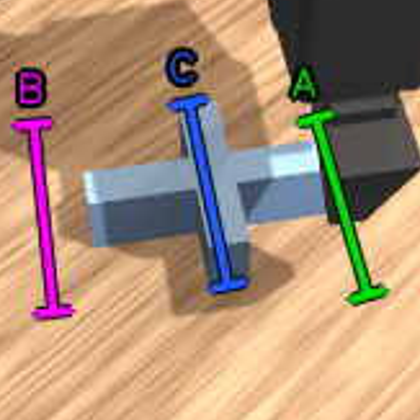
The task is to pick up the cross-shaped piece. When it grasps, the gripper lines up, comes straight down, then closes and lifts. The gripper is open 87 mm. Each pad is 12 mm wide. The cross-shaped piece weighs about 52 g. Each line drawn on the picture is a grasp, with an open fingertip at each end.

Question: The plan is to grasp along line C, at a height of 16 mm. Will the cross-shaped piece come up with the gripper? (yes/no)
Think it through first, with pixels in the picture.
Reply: Open fingertips: (188, 102) and (228, 285)
Way in: clear.
The fingers overlap it by 11 mm from their tips.
Width at the pads: 66 mm
Once gripped, the pads press on it head-on.
Weight: about 52 g
Center of mass: (213, 192), 3 mm horizontally from the middle of where it's gripped
The pads can hold that.
Answer: yes
